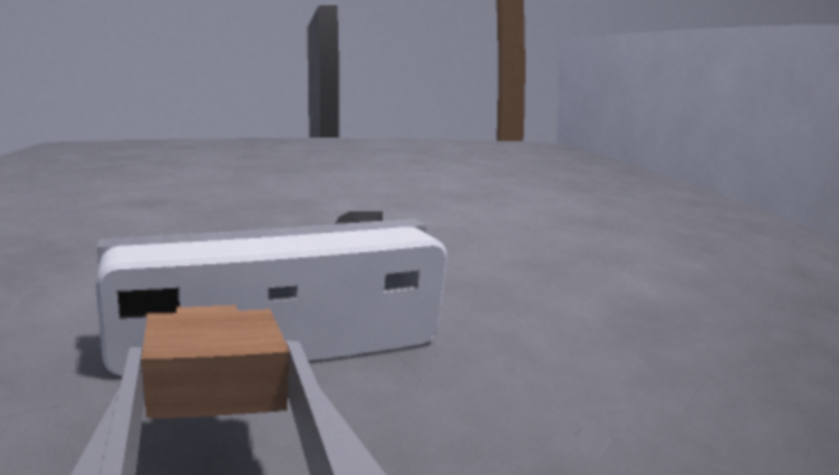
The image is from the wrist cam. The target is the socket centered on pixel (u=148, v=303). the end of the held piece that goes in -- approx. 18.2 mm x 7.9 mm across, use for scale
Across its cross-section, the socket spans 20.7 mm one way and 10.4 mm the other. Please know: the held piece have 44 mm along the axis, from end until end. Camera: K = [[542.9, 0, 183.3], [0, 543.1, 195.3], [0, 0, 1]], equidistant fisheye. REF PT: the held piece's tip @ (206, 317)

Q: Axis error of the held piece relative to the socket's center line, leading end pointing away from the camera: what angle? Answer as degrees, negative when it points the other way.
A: 4

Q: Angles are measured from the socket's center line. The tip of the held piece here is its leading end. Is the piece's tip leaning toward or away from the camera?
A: It's leaning away from the camera.

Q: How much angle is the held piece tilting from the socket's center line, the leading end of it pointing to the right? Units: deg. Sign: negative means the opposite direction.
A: 4

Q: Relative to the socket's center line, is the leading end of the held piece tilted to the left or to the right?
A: Right

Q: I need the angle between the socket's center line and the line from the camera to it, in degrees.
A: 23

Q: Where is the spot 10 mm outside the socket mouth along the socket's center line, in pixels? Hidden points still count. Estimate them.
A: (149, 315)

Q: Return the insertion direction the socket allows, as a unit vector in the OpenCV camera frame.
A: [-0.09, -0.21, 0.97]

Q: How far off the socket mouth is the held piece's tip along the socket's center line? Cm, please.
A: 1.4 cm

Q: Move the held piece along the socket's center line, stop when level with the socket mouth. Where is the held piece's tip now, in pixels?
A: (201, 299)

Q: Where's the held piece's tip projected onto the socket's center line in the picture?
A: (150, 321)
